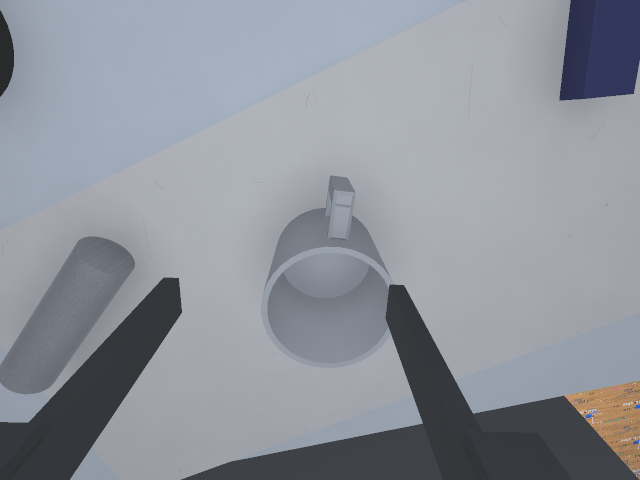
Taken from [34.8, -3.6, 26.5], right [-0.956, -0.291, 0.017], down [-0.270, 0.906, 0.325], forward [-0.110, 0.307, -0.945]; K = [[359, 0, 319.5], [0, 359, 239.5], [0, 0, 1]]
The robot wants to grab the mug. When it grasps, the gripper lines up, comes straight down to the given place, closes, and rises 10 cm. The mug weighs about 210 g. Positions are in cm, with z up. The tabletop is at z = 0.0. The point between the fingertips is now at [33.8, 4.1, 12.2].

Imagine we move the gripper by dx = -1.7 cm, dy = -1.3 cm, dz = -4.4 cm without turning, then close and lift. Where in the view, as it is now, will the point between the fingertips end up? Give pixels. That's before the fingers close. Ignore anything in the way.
[327, 247]

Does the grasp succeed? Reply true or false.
false

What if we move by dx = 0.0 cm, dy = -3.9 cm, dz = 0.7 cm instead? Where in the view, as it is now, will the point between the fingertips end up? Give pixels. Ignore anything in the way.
[309, 221]

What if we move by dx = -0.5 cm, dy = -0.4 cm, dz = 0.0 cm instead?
[298, 292]

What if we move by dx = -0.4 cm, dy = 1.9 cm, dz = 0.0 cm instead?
[282, 334]

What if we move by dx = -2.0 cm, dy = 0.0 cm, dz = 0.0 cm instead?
[327, 308]
